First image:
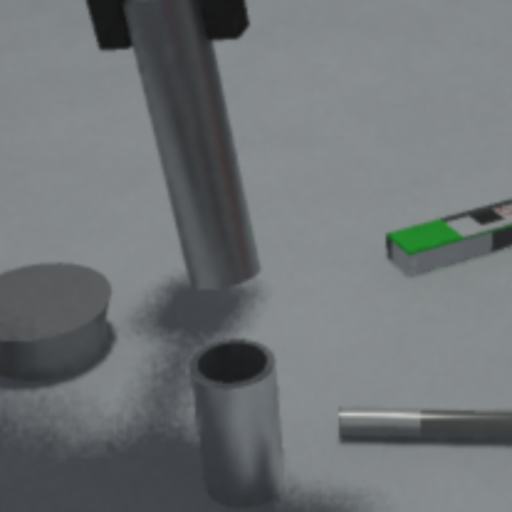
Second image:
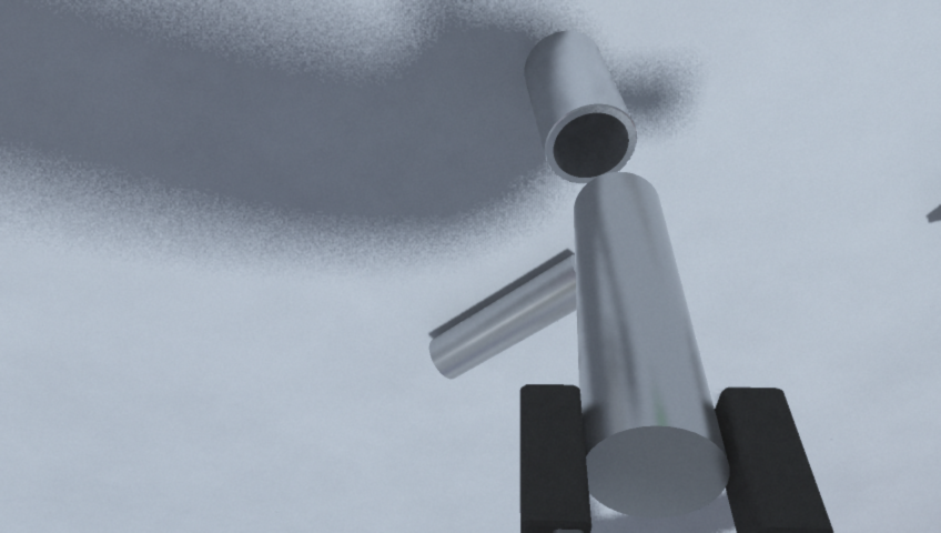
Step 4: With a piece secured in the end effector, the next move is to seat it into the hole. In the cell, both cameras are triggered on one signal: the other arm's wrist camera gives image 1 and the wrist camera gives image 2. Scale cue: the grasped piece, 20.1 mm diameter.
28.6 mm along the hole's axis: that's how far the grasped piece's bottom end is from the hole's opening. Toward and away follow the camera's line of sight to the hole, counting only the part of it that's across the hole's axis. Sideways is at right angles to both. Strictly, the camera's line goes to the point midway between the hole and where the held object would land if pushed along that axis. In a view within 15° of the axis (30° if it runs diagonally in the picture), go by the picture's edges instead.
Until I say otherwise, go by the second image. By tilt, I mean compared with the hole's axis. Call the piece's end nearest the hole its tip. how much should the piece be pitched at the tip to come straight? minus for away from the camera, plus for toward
+12°
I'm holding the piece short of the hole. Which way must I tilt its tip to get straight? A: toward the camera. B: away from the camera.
A
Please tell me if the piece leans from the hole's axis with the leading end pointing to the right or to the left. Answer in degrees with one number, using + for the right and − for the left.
6
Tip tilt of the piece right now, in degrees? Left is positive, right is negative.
-6°
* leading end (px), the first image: (225, 275)
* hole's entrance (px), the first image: (232, 362)
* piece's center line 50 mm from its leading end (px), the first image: (184, 94)
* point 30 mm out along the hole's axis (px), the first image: (222, 272)
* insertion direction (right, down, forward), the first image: [0.05, 0.82, 0.57]
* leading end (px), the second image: (616, 210)
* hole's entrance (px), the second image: (591, 146)
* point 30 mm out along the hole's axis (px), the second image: (616, 216)
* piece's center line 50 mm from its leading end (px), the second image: (637, 355)
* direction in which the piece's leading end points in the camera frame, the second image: [0.12, -0.57, 0.82]
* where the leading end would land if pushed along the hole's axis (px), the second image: (592, 144)
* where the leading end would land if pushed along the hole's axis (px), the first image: (234, 360)
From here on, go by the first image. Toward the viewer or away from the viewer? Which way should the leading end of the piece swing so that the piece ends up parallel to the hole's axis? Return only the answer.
away
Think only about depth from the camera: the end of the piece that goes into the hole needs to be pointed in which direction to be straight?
Away from the camera
